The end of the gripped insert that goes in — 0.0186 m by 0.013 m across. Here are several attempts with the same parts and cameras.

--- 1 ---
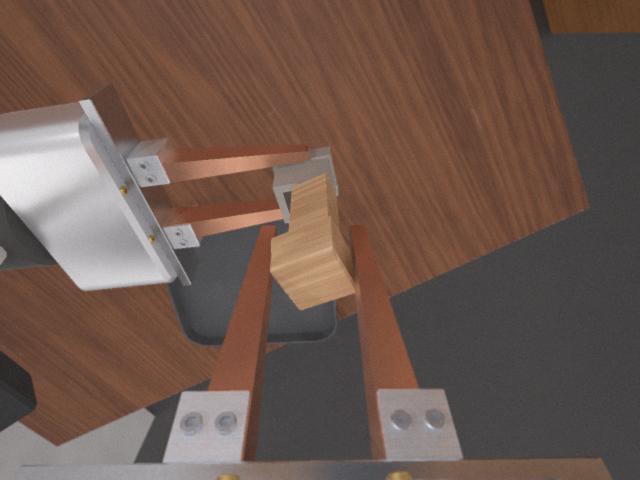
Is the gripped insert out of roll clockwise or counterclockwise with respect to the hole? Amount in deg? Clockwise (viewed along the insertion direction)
Counterclockwise, 13 deg
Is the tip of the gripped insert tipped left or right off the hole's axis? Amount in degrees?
0 deg
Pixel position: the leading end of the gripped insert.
(314, 190)
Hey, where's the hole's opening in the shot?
(306, 201)
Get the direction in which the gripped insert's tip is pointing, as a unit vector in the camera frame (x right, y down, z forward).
[-0.02, -0.65, 0.76]

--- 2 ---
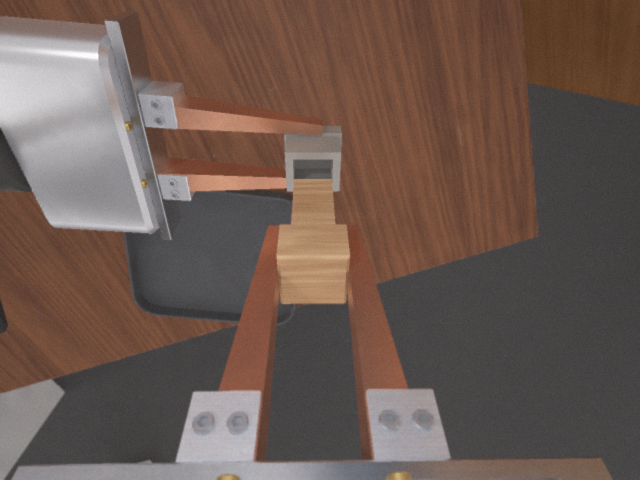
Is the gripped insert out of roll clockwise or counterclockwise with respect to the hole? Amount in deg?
0 deg
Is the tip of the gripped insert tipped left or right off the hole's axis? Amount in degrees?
0 deg
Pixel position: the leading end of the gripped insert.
(313, 190)
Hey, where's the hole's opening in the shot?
(313, 172)
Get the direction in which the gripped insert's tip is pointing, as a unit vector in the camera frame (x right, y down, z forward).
[-0.02, -0.65, 0.76]

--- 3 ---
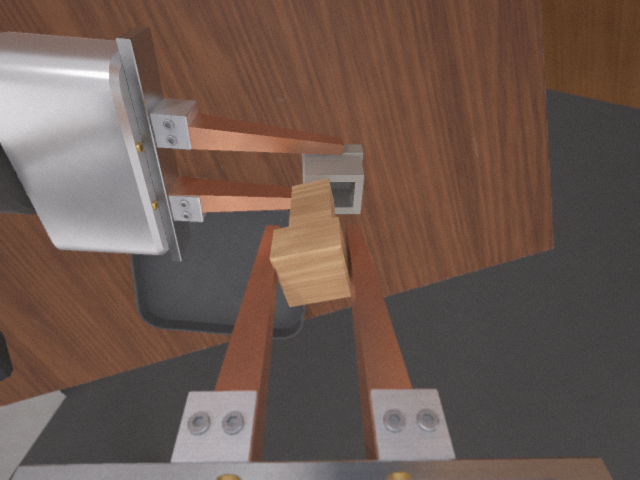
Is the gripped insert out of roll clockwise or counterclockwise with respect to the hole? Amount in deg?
Counterclockwise, 14 deg
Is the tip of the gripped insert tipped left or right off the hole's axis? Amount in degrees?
0 deg
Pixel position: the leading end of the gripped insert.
(313, 193)
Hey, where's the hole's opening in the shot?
(333, 195)
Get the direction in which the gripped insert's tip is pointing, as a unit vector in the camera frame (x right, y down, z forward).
[-0.02, -0.61, 0.79]

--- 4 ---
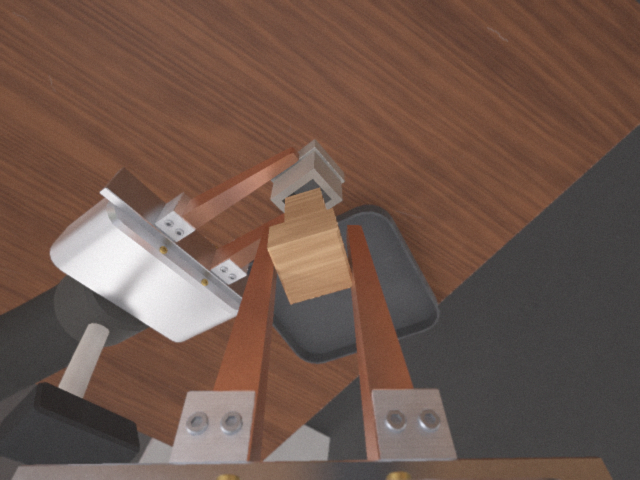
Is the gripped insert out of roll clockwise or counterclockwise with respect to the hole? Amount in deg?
Clockwise, 23 deg
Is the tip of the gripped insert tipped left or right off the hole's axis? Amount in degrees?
Left, 3 deg
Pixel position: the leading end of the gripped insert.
(306, 204)
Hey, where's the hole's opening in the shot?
(306, 200)
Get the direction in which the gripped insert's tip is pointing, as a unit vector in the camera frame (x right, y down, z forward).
[-0.07, -0.46, 0.88]

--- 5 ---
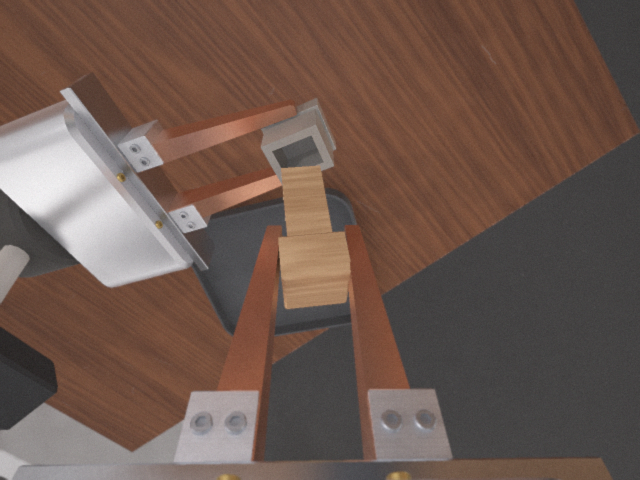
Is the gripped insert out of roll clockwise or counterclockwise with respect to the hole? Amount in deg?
Clockwise, 23 deg
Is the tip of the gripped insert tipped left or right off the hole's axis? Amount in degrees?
Left, 8 deg
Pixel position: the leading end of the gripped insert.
(300, 176)
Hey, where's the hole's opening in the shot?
(298, 156)
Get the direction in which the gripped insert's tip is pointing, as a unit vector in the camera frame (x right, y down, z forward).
[-0.13, -0.81, 0.57]

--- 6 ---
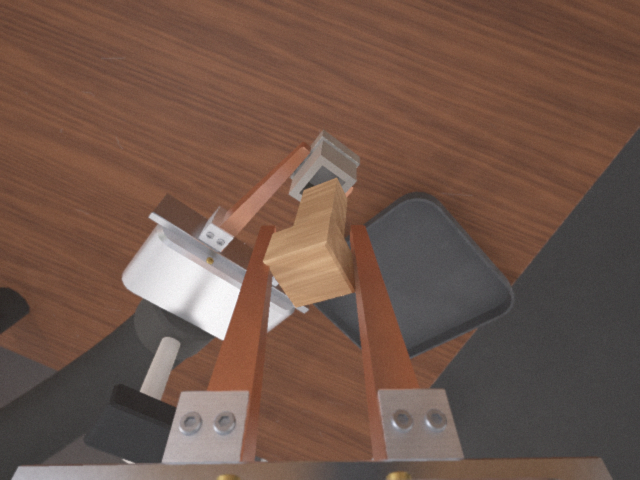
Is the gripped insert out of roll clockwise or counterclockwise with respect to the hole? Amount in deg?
Clockwise, 27 deg
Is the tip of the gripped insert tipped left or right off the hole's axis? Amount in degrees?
Right, 2 deg
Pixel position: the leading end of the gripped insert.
(325, 194)
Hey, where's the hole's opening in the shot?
(322, 187)
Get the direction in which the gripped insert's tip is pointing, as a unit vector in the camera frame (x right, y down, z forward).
[0.11, -0.59, 0.80]

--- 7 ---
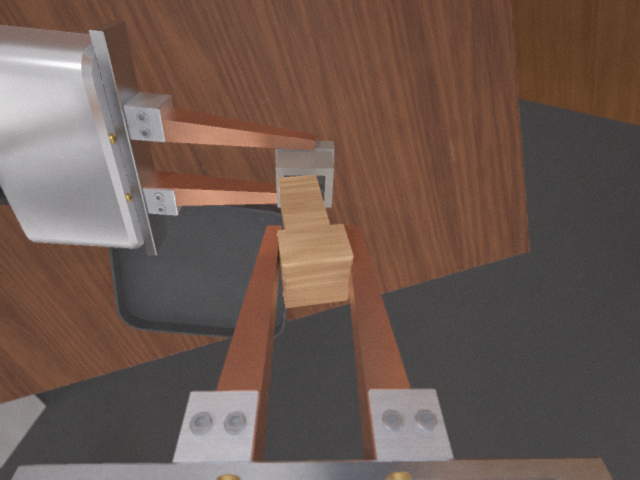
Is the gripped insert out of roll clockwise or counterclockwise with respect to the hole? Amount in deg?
Counterclockwise, 1 deg
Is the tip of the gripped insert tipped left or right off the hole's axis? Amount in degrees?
Left, 8 deg
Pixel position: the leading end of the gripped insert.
(297, 187)
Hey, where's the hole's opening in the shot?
(304, 188)
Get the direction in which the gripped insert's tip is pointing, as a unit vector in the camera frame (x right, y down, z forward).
[-0.17, -0.69, 0.71]

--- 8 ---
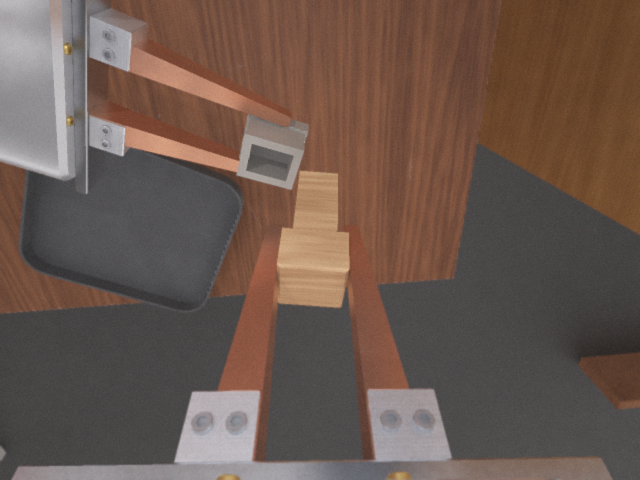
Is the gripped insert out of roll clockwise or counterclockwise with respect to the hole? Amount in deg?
Counterclockwise, 14 deg
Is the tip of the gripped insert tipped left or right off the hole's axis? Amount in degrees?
Right, 2 deg
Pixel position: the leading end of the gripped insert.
(318, 182)
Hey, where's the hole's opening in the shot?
(269, 163)
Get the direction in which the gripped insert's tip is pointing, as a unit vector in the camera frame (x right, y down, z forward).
[0.04, -0.75, 0.66]
